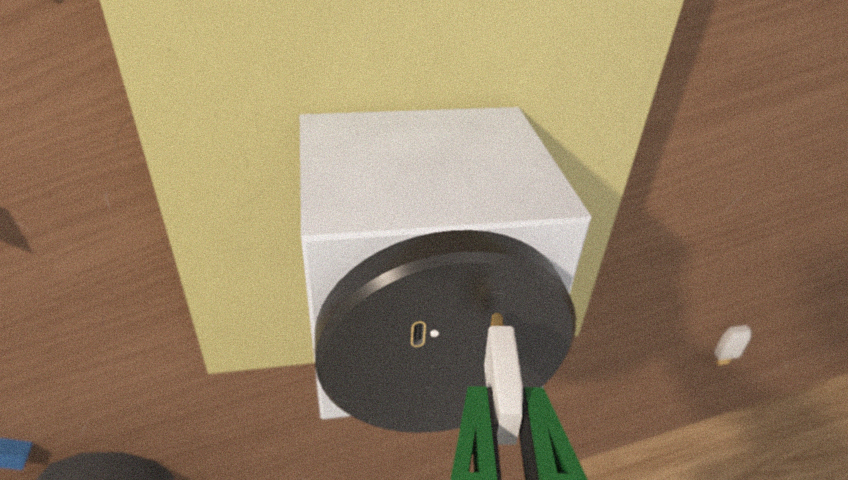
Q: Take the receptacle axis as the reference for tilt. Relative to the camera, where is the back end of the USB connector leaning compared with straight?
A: Toward the camera
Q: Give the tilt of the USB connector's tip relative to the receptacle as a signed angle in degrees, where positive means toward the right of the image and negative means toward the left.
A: +10°
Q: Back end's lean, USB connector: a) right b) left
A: b
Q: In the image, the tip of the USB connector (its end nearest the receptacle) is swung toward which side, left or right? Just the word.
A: right
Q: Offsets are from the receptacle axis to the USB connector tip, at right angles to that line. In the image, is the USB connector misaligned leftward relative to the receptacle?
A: No
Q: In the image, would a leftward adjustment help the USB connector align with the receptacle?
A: Yes
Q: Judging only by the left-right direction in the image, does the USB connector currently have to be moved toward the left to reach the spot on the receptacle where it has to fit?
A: Yes
